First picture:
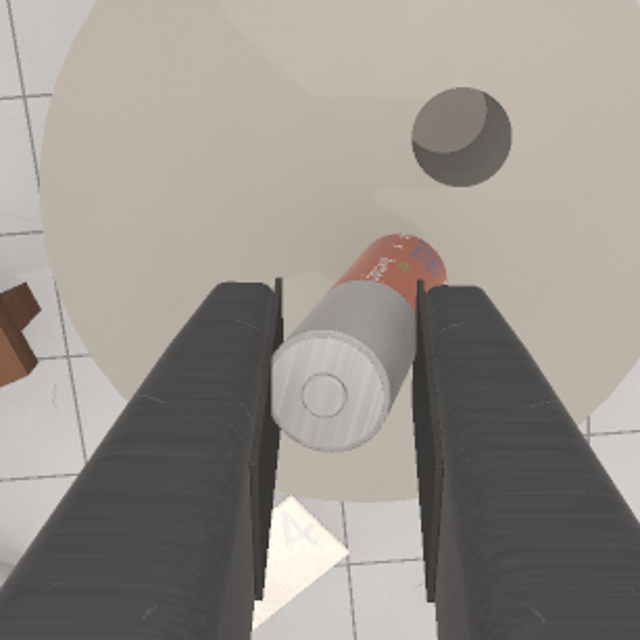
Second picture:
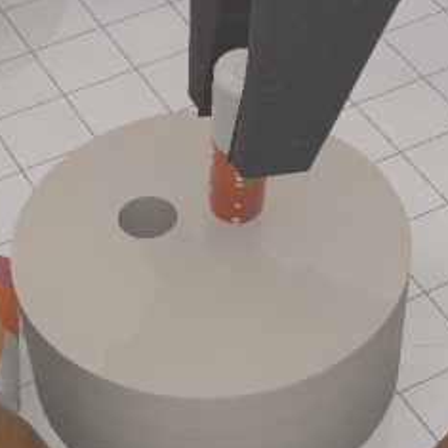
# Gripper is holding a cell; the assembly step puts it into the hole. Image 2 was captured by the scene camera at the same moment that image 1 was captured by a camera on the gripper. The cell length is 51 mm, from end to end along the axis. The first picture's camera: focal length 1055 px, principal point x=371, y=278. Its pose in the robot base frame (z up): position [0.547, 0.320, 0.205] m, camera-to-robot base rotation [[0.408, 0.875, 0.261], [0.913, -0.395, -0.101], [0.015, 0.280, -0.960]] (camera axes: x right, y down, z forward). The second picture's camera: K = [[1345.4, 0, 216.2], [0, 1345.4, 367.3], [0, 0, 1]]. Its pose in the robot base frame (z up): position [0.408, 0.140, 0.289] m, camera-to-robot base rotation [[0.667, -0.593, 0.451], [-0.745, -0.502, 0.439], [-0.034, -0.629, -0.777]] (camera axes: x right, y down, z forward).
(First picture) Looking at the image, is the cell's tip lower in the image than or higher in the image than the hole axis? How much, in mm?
21.0 mm lower
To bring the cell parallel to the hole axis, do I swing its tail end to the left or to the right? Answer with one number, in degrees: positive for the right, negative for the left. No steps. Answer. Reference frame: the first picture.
11.9
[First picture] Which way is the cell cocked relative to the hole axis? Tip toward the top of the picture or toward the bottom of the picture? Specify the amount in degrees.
1.4° down
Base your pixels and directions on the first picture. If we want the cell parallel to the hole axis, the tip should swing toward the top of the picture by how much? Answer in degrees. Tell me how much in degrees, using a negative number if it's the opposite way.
1.4
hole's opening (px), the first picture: x=461, y=138
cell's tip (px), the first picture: x=401, y=278
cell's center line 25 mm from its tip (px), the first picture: x=369, y=326
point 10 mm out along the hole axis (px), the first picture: x=468, y=148
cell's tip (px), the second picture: x=236, y=201
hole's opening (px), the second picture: x=147, y=217
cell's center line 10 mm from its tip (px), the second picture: x=237, y=178
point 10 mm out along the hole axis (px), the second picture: x=144, y=188
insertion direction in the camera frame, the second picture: [0.03, 0.63, 0.78]
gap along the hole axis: 4.9 mm
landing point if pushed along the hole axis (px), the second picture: x=236, y=214
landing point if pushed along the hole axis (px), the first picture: x=399, y=269
